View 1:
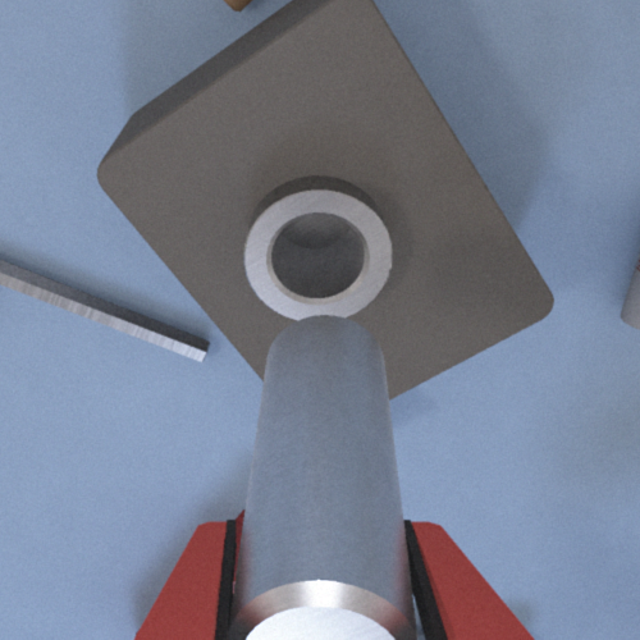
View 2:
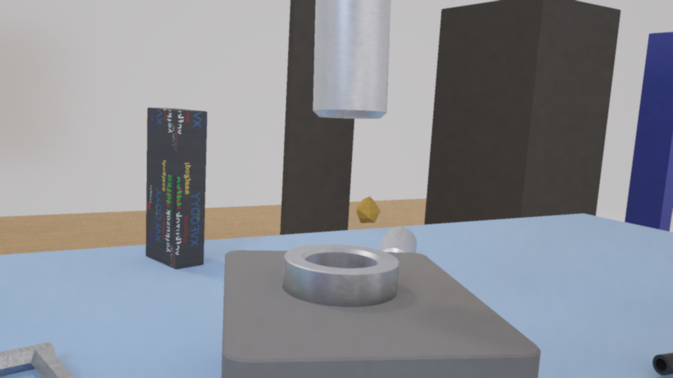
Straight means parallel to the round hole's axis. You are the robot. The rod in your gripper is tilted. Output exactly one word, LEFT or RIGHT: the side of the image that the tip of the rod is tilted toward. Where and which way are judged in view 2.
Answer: RIGHT

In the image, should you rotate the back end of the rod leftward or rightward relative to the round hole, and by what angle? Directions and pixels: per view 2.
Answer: Rightward, 1.7°

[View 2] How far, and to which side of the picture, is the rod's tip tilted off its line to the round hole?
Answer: 1.7° to the right

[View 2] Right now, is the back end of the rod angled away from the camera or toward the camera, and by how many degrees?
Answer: Away from the camera, 3.2 degrees
